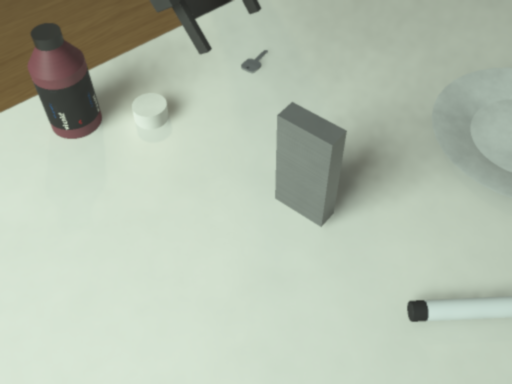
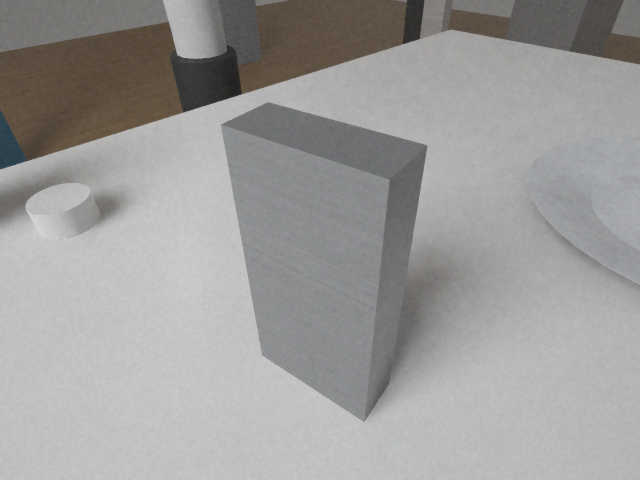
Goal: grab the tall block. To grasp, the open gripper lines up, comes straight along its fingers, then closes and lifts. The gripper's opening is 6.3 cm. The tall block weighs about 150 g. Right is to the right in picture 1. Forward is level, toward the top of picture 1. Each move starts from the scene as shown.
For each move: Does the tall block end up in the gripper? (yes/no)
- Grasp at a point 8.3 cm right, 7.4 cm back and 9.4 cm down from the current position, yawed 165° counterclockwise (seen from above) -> yes
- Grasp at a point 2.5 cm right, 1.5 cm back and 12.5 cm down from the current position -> no
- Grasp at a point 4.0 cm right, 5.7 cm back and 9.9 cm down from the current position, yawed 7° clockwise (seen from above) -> no
